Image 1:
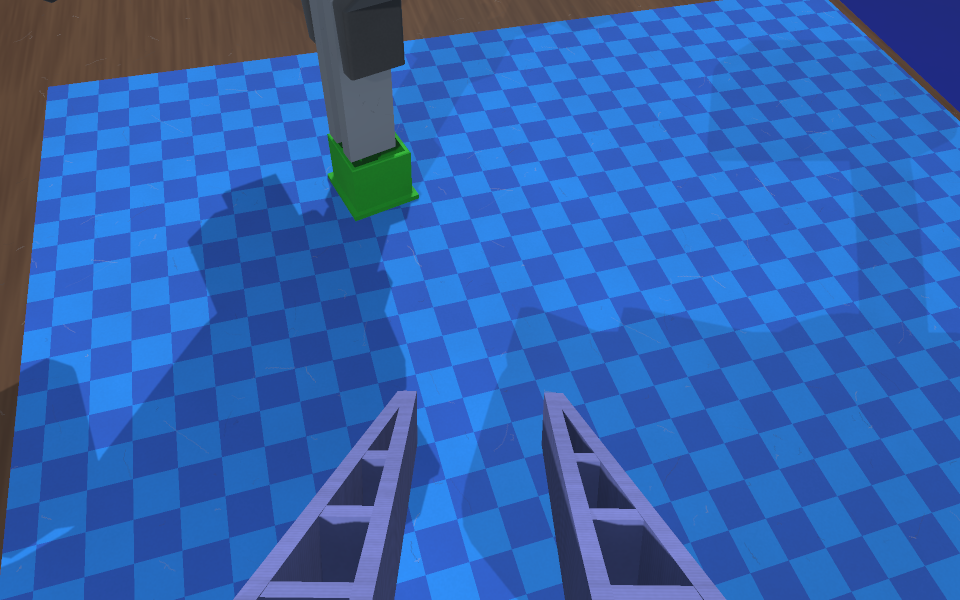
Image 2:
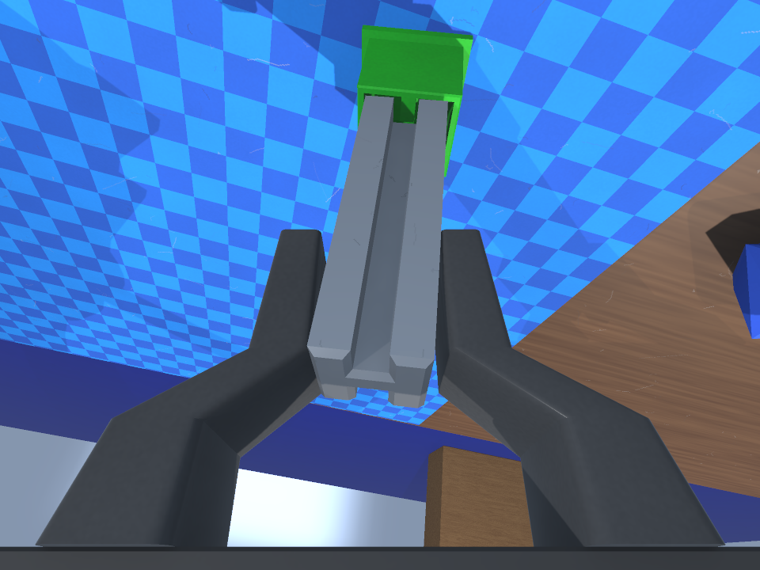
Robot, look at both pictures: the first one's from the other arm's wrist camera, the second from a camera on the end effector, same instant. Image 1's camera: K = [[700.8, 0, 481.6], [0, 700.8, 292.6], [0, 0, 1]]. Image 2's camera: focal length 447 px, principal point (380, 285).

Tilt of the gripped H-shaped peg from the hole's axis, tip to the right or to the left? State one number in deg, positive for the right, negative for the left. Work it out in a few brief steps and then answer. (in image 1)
Tip at (362, 142)
20 mm back along its center line: (358, 99)
If it were straight, that would be at (358, 99)
The difference has a component of 0.0 px to the left
At about 2.77 px/mm, that's 0.0 / 2.77 = 0.0 mm
Its tail end leans asin(0.0 / 20) = 0° that way
So: 0
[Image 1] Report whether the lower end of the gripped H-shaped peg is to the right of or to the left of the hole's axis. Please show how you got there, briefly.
Tip at (362, 142), hole at (368, 142)
Gap along the axis ≈ 1.2 mm
Pushed straight in, it lands at (363, 144)
Its miss has a component of 5.7 px to the left
Scale that way ≈ 2.59 px/mm
Offset = 5.7 / 2.59 = 2.2 mm
So: left
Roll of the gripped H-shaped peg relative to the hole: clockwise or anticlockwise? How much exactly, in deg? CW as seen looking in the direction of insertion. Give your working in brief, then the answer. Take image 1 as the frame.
Across its tip, its midline runs from (343, 149) to (381, 135)
Matched to the hole, that would run from (342, 148) to (382, 135)
So it's rolled about 2° anticlockwise
So: anticlockwise, 2°
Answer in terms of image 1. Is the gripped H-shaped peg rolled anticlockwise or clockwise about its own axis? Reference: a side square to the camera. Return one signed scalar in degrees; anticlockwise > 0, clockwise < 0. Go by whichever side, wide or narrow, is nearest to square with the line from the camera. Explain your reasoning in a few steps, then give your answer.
Across its tip, its midline runs from (343, 149) to (381, 135)
Square to the camera, that would run from (341, 143) to (384, 140)
So it's rolled about 22° anticlockwise
So: 22
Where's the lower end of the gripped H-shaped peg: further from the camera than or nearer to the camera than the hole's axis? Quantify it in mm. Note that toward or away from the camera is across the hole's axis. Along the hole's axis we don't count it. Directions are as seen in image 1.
nearer, 1.0 mm
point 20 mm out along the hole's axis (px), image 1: (364, 100)
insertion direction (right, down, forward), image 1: [-0.05, 0.61, 0.79]
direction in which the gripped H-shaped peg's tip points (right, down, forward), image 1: [-0.05, 0.61, 0.79]
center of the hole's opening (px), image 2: (405, 135)
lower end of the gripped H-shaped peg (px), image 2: (405, 130)
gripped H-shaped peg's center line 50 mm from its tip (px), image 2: (381, 299)
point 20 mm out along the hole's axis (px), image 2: (397, 191)
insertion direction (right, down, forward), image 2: [0.12, -0.82, 0.57]
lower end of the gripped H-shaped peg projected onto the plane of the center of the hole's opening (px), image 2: (405, 127)
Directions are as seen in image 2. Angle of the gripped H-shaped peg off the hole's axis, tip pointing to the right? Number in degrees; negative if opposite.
0
